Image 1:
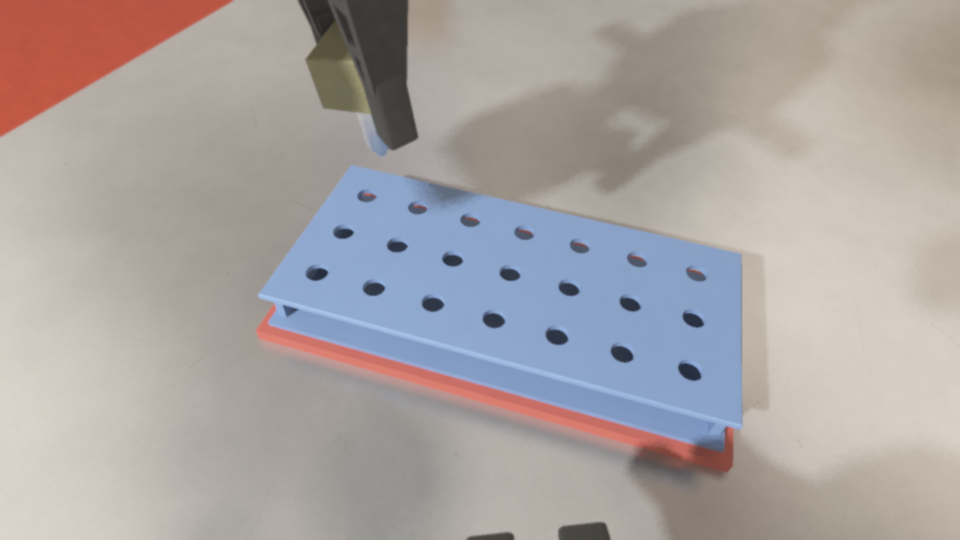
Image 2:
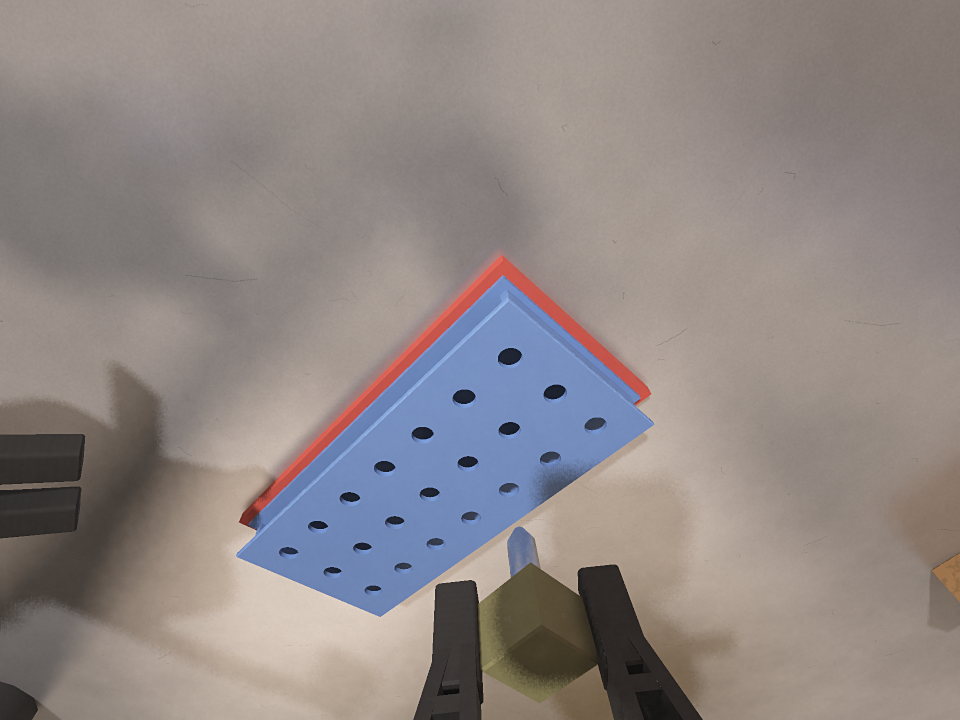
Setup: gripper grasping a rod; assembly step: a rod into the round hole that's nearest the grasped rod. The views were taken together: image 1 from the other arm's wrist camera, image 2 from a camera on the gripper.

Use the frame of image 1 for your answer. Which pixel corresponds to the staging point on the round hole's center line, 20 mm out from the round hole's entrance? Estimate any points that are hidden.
(393, 201)

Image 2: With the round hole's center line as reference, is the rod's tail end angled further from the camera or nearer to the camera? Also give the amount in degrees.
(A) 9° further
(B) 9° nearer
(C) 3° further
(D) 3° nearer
B

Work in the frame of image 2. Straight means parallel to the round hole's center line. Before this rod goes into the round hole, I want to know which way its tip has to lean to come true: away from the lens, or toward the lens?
Toward the lens

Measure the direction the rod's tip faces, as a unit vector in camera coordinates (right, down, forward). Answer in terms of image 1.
[0.09, 0.61, 0.79]

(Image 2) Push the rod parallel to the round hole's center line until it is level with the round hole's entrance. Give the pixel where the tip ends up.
(504, 424)

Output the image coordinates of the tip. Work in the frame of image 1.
(382, 153)

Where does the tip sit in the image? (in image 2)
(519, 530)

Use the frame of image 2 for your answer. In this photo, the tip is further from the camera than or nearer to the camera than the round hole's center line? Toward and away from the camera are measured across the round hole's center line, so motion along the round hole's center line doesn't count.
Nearer

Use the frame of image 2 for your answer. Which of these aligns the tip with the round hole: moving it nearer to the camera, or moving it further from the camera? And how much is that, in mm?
Further, 3.0 mm

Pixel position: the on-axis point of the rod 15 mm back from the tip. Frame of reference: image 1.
(370, 111)

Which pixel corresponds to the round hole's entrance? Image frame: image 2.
(509, 430)

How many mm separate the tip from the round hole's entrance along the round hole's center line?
41.6 mm

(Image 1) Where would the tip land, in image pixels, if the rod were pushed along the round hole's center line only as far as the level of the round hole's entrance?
(392, 250)

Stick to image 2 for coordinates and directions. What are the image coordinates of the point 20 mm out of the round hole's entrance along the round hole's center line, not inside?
(516, 475)

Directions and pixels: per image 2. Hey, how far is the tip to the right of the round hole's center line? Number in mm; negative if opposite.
-1.4

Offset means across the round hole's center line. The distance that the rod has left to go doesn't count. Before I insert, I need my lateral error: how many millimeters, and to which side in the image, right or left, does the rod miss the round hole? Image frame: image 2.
1.4 mm, left

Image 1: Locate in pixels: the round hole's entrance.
(397, 244)

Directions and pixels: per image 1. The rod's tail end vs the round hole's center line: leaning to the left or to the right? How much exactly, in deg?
Left, 8°
